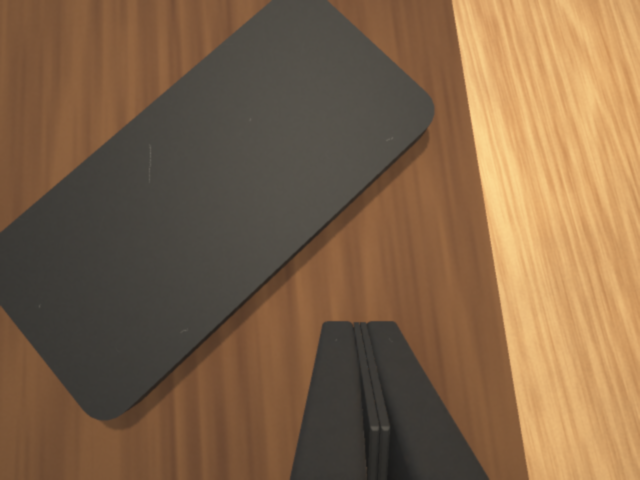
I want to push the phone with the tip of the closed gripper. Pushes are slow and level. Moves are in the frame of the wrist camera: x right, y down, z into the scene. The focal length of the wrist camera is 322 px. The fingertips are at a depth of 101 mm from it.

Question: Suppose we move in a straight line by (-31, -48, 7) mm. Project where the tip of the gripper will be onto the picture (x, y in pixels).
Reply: (264, 200)

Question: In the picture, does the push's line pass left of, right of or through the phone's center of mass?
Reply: Right of it

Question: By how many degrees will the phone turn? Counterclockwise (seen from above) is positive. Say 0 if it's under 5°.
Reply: 14
